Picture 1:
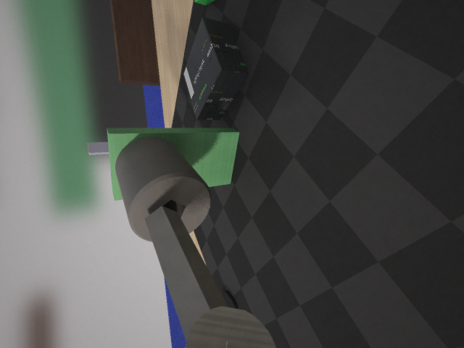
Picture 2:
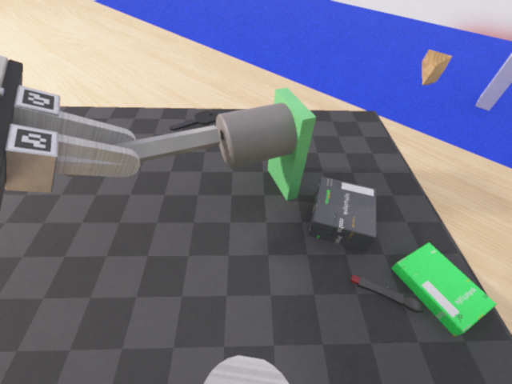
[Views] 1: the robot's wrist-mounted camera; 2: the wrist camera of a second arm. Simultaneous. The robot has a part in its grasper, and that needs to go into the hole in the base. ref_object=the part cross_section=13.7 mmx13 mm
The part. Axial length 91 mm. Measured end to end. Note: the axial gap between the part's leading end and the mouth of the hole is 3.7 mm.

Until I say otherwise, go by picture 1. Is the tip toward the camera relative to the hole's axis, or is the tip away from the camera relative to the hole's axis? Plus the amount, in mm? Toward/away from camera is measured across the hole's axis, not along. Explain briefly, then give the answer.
Picture 1: tip at (161, 219), hole at (170, 213)
Picture 2: tip at (217, 135), hole at (222, 139)
Let g be the gap along the axis, d the offset away from picture 1's camera, and s the offset to the right in picture 1
s ≈ -4.4 mm
In picture 1 it looks 0.6 mm out along the axis: 0.65 g + 0.76 d + 0.02 s = 0.6
In picture 2 it looks 3.0 mm out along the axis: 0.98 g + 0.19 d + 0.06 s = 3.0
Solving: g = 3.8 mm, d = -2.3 mm
Answer: Toward, 2.3 mm
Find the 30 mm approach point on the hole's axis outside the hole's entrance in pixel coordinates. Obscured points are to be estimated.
(195, 262)
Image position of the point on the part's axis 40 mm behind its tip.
(196, 300)
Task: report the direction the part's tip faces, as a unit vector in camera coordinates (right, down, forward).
[-0.49, -0.45, 0.74]
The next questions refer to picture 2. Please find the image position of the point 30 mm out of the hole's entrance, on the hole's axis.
(179, 149)
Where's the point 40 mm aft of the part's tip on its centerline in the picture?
(155, 147)
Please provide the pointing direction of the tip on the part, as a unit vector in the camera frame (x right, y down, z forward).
[0.93, -0.26, 0.28]
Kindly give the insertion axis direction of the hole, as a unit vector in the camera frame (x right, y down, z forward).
[0.93, -0.26, 0.27]
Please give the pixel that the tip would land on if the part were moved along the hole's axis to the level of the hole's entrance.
(222, 134)
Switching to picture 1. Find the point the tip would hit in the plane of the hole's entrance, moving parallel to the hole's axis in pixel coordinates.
(159, 214)
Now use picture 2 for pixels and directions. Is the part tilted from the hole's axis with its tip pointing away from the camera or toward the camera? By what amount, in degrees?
0°
